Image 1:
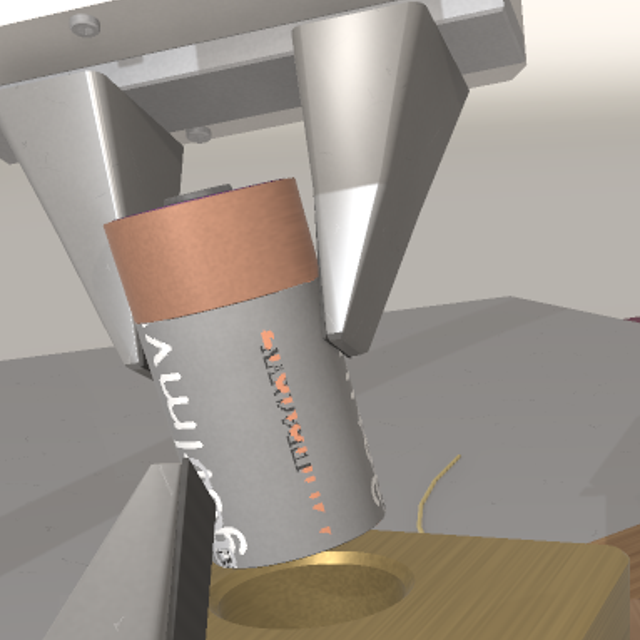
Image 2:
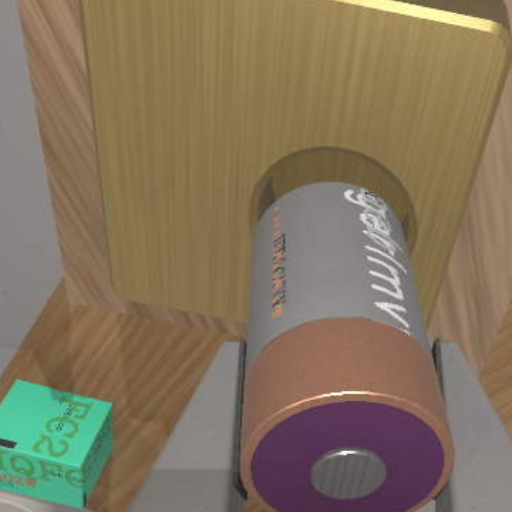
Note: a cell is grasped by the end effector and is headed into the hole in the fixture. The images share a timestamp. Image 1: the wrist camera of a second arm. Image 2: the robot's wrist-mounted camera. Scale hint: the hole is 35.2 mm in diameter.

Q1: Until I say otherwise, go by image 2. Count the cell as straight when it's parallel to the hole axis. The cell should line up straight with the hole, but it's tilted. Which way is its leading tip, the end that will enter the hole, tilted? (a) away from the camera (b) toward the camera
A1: a
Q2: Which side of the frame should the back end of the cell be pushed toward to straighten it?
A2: Left
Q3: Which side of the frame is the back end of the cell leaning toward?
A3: Right
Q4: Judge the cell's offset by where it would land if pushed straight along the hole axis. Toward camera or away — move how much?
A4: 1.0 mm away from the camera.
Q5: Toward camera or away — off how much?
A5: 1.0 mm toward the camera.
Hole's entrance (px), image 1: (311, 587)
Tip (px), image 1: (300, 534)
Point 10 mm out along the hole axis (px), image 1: (306, 536)
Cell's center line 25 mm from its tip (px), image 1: (261, 404)
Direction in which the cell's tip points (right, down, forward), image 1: [0.23, 0.92, 0.31]
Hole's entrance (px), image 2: (331, 228)
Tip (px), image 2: (328, 251)
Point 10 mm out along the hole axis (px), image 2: (325, 252)
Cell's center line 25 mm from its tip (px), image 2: (335, 323)
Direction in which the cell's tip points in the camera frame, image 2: [-0.06, -0.70, 0.71]
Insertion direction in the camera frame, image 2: [0.12, -0.70, 0.71]
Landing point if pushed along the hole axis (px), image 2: (335, 225)
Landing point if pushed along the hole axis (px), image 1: (305, 588)
